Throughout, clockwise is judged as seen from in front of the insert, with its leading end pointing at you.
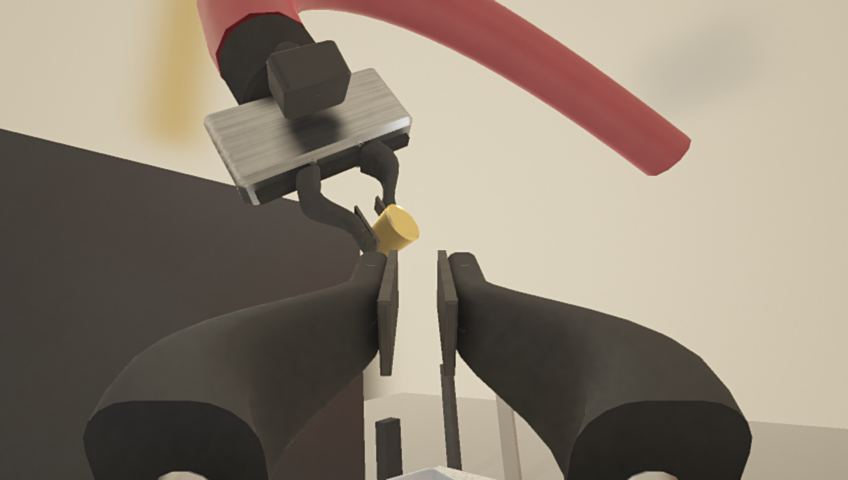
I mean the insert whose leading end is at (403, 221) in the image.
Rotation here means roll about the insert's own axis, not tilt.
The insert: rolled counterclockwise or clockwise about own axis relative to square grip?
counterclockwise

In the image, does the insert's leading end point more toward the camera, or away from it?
toward
